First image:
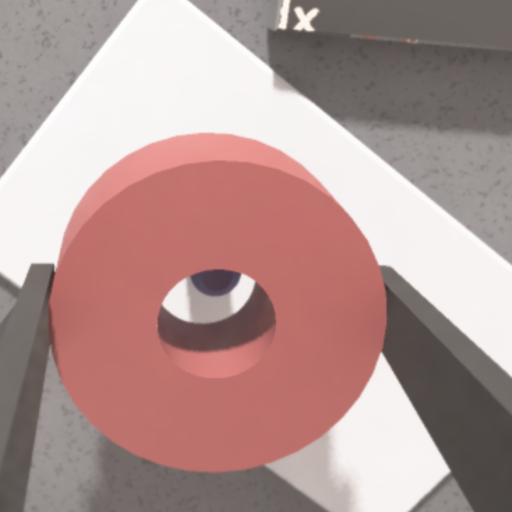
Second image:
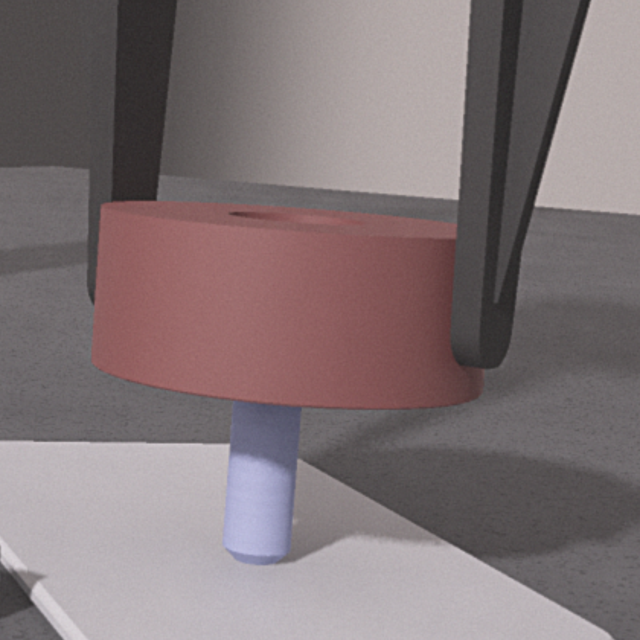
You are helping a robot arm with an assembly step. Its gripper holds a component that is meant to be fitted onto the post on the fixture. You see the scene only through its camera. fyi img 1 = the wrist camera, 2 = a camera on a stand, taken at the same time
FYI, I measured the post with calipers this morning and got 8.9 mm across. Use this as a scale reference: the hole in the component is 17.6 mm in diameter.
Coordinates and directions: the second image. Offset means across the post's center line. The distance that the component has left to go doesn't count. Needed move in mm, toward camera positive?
-1.2 mm
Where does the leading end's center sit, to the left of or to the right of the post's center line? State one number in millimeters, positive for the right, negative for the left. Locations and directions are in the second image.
1.9
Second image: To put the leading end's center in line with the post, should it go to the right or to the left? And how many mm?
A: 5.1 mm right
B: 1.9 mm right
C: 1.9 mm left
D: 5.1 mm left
C
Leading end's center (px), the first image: (203, 275)
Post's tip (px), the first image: (216, 276)
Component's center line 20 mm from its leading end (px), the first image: (216, 324)
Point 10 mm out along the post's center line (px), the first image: (223, 298)
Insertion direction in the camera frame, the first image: [0.02, -0.28, 0.96]
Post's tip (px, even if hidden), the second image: (269, 373)
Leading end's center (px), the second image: (284, 374)
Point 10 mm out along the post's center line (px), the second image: (275, 296)
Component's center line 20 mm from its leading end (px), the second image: (296, 220)
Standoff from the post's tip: 0.1 mm
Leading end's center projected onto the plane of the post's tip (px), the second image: (284, 375)
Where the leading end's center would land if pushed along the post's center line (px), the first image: (203, 275)
